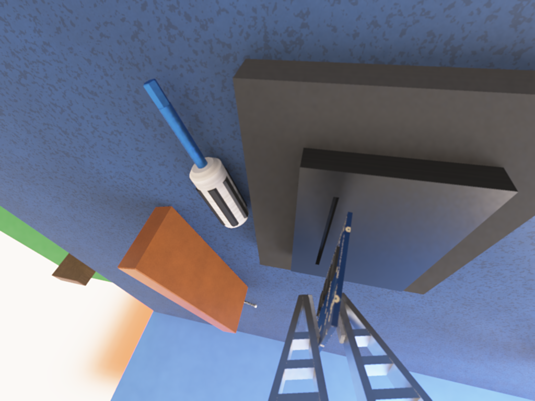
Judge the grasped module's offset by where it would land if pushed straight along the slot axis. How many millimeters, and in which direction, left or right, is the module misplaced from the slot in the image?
5.3 mm, right
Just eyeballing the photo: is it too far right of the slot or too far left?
It's too far right.
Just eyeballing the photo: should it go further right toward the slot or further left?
It should go further left.
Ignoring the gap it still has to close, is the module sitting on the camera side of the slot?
Yes
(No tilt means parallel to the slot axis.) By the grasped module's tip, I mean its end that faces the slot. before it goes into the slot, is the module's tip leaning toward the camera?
no
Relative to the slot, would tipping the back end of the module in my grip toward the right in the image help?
Yes
